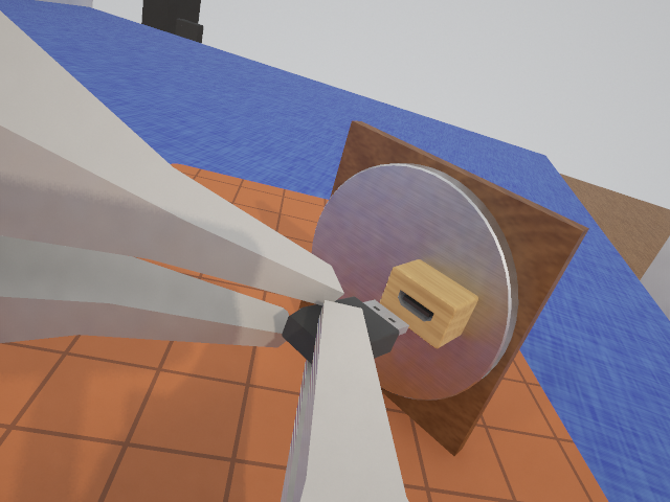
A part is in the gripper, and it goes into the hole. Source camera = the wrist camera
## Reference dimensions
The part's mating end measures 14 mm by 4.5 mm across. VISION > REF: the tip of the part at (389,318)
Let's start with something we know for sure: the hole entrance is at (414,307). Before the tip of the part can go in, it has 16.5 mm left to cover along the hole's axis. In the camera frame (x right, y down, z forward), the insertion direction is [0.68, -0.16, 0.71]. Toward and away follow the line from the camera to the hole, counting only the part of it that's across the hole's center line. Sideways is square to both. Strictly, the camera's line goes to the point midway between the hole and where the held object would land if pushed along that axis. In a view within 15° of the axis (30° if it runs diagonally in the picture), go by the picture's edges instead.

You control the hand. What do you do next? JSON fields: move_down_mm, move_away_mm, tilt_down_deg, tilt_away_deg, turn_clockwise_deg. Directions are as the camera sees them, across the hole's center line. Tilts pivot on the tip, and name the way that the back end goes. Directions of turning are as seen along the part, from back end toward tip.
{"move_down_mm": 0.1, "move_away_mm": 2.1, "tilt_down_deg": 4, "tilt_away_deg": 6, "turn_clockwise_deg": 0}
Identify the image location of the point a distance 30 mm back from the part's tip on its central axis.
(324,337)
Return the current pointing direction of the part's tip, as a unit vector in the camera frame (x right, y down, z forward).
[0.64, -0.06, 0.76]
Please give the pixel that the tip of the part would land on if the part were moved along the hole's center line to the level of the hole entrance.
(419,304)
